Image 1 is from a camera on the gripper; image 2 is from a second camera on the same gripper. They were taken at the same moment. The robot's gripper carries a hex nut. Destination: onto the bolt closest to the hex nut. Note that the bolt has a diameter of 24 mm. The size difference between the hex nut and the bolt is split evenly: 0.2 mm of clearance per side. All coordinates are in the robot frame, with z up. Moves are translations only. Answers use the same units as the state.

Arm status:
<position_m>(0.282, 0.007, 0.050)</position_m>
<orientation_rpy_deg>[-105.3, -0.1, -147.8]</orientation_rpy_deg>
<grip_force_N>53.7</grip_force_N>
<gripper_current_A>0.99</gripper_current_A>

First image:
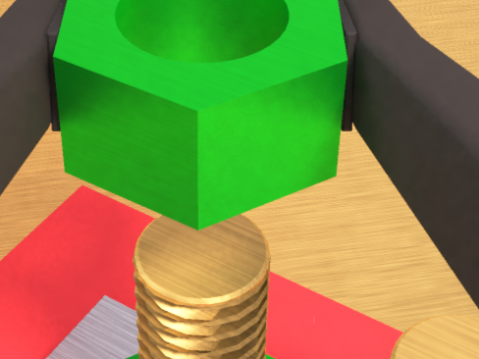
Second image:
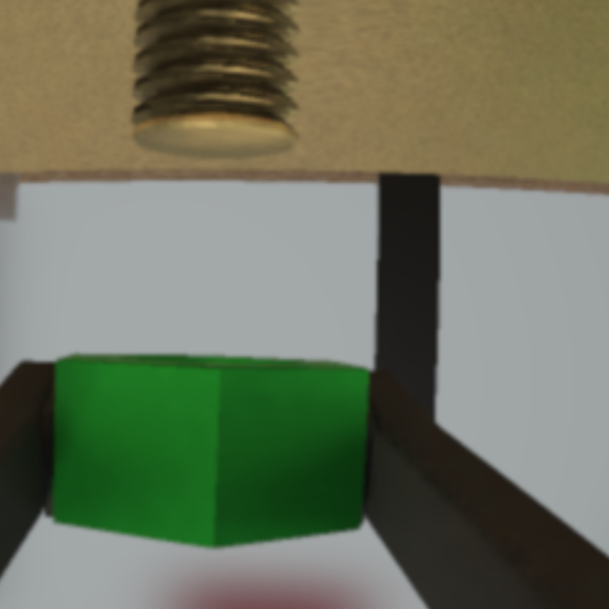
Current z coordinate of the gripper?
0.050
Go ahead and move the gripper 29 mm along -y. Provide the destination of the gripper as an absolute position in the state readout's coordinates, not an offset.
(0.282, -0.022, 0.050)
